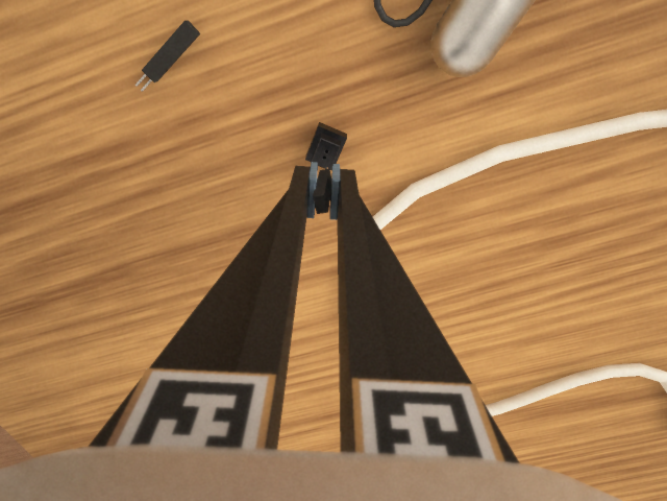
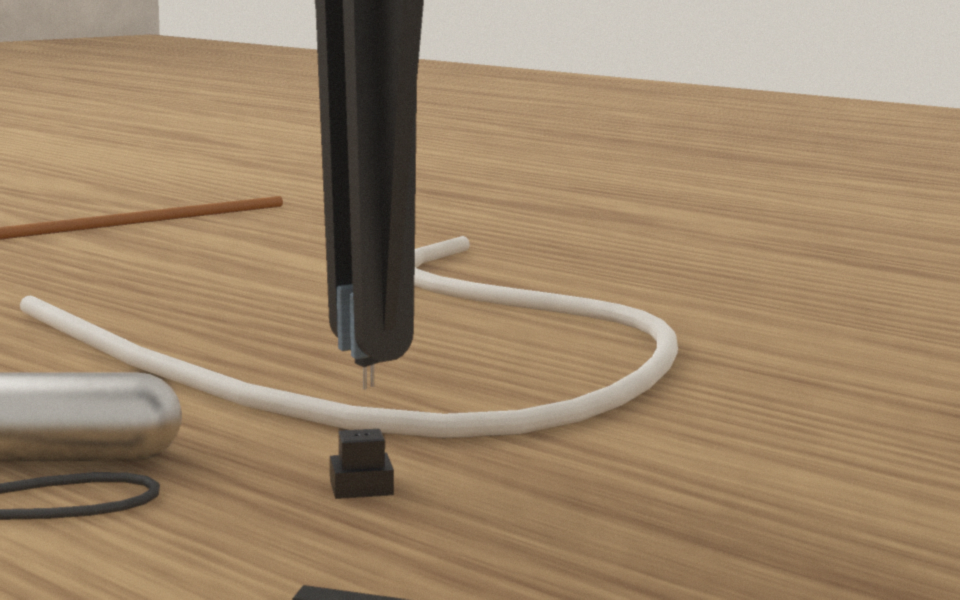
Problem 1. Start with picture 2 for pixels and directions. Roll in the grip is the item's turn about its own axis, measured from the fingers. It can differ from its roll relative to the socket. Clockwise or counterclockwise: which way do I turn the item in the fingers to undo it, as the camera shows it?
clockwise
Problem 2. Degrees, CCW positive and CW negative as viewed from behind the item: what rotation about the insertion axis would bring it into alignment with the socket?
-34°
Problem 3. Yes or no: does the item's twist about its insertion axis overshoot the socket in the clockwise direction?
No
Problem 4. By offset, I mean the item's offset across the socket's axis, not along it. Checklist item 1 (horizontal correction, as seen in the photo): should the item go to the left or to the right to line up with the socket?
Left
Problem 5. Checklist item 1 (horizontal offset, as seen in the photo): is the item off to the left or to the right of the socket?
Right
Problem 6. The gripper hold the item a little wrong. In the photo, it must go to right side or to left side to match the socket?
Left side
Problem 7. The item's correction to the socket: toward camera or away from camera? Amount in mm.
Toward camera, 2.3 mm.
